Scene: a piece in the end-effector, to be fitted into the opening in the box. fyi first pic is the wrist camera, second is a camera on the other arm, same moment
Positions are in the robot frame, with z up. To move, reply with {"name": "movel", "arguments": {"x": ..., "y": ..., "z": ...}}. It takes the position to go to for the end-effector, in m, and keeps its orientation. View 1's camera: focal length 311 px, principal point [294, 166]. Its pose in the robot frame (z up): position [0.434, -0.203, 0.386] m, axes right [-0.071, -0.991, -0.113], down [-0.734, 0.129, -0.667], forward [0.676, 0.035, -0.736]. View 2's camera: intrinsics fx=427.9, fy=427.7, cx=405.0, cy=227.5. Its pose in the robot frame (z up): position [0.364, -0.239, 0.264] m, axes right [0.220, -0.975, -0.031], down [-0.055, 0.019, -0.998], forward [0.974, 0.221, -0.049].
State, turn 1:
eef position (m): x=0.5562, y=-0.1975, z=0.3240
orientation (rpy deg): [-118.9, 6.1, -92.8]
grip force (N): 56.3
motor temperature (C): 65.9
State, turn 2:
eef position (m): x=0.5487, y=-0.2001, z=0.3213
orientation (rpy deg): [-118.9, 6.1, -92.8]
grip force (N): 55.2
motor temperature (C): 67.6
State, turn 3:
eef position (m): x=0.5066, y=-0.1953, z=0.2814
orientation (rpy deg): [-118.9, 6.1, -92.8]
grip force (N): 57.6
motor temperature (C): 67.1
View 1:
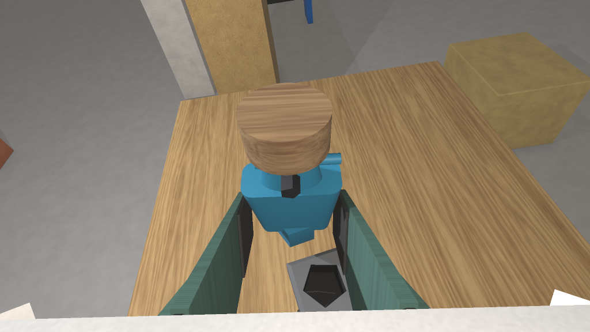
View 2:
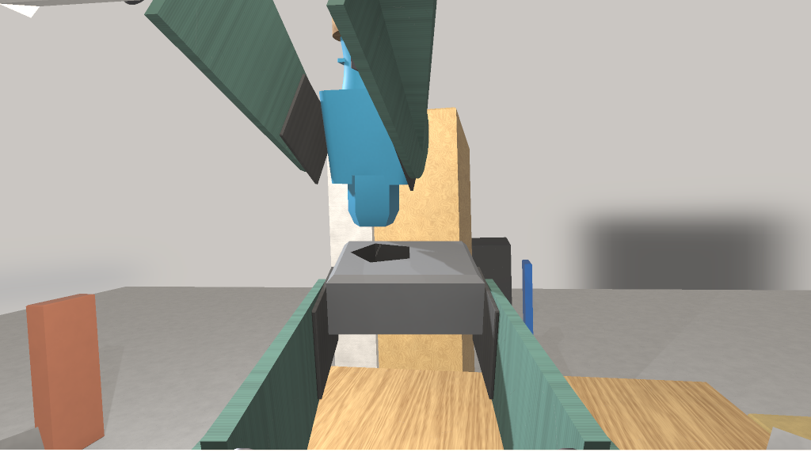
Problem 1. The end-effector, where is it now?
x=0.5066, y=-0.1953, z=0.2814
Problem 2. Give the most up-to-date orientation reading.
[-118.9, 6.1, -92.8]
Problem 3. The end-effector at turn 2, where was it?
x=0.5487, y=-0.2001, z=0.3213
